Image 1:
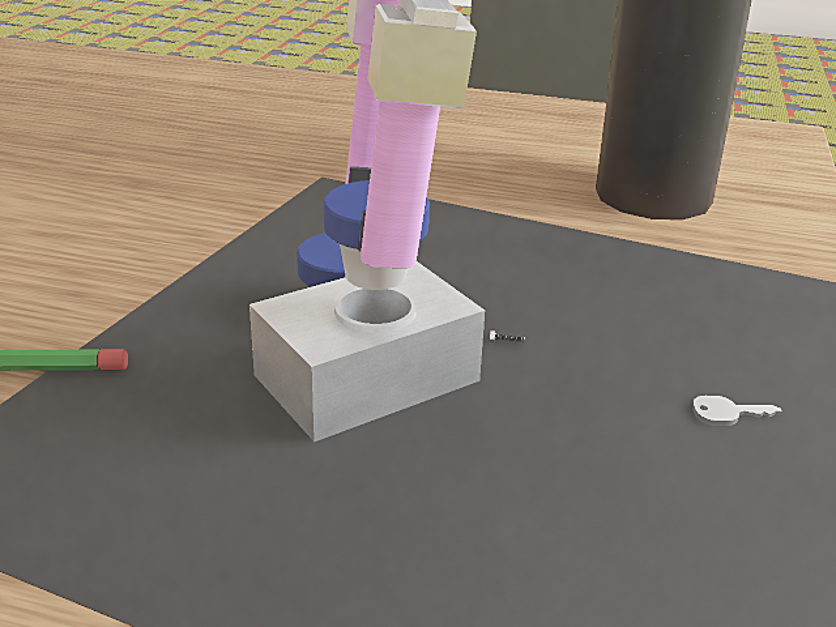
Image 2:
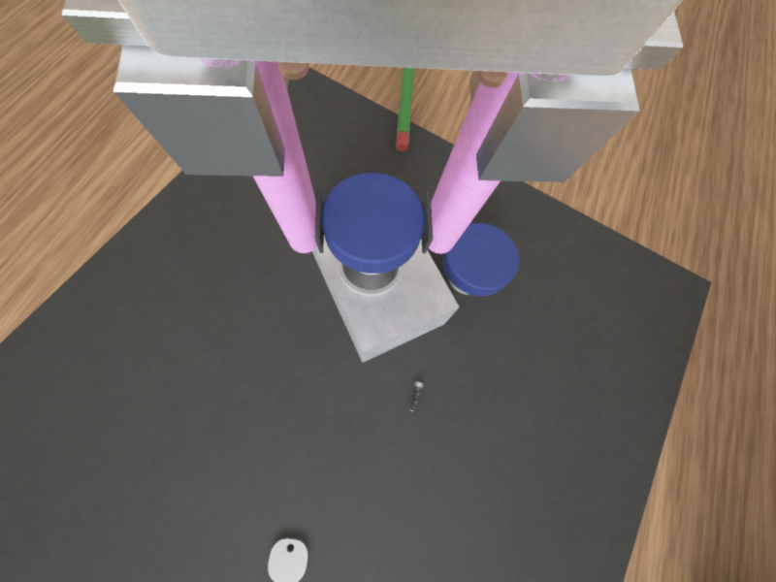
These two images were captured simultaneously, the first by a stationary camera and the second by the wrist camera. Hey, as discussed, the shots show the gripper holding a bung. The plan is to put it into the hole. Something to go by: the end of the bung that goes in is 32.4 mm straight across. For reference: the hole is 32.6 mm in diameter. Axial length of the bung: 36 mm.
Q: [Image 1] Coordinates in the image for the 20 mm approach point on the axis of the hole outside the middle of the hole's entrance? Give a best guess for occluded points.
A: (375, 266)
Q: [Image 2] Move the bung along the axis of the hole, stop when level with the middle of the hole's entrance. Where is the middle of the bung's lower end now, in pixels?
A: (370, 263)
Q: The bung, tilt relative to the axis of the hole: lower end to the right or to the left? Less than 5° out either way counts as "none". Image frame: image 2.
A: none
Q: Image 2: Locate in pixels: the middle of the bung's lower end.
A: (371, 251)
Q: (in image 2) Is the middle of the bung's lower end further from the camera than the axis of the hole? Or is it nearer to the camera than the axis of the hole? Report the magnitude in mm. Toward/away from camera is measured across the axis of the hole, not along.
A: 0.0 mm
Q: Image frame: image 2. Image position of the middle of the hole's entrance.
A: (370, 263)
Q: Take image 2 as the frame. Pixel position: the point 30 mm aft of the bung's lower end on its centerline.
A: (373, 221)
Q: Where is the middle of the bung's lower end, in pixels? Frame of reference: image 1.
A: (375, 275)
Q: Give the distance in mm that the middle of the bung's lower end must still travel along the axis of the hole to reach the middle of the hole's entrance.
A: 15.4 mm
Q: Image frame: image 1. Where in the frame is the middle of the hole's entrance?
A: (375, 305)
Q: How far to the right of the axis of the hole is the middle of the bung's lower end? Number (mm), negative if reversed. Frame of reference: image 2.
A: 0.0
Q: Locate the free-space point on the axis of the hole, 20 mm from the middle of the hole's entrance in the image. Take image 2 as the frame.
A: (371, 247)
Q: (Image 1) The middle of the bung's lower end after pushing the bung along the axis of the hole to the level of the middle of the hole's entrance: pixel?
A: (375, 305)
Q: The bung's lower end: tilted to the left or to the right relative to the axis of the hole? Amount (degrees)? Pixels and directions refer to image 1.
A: left, 0.1°
